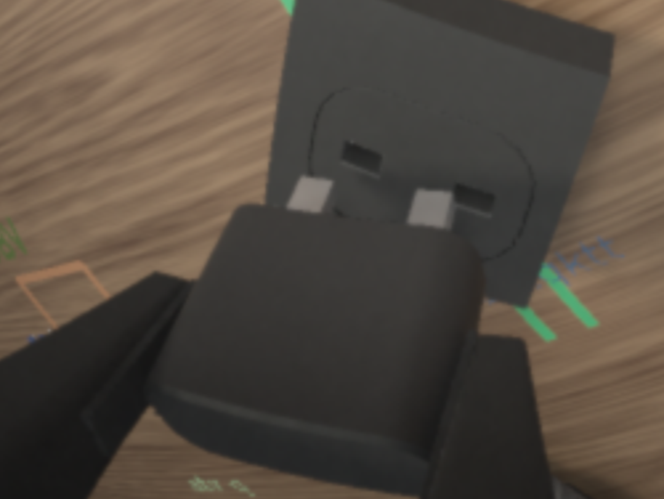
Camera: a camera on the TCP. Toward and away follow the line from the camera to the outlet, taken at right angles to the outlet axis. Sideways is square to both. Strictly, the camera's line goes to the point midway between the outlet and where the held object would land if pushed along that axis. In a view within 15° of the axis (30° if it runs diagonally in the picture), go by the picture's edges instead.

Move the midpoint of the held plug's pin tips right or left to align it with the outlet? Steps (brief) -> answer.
Tip at (377, 191), outlet at (416, 180)
Gap along the axis ≈ 7.9 mm
Pushed straight in, it lands at (390, 168)
Its miss has a component of 28.9 px left
Scale that way ≈ 5.43 px/mm
Offset = 28.9 / 5.43 = 5.3 mm
Answer: right

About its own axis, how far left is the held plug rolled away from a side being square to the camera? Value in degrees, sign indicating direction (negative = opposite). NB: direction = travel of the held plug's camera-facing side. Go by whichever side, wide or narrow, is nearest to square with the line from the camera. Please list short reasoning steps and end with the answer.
Across its tip, its midline runs from (304, 182) to (454, 198)
Square to the camera, that would run from (303, 160) to (452, 218)
So it's rolled about 24° left
Answer: 24

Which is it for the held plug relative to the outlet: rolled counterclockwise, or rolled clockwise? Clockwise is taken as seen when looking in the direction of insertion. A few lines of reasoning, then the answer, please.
Across its tip, its midline runs from (304, 182) to (454, 198)
Matched to the outlet, that would run from (302, 165) to (454, 214)
So it's rolled about 18° counterclockwise
Answer: counterclockwise

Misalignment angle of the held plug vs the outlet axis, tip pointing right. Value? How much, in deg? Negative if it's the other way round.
-7

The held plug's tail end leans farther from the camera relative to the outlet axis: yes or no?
yes

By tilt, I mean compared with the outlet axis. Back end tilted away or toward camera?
away
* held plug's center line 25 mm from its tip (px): (341, 296)
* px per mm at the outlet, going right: 5.4
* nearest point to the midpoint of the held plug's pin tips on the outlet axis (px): (405, 203)
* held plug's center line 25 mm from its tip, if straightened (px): (329, 276)
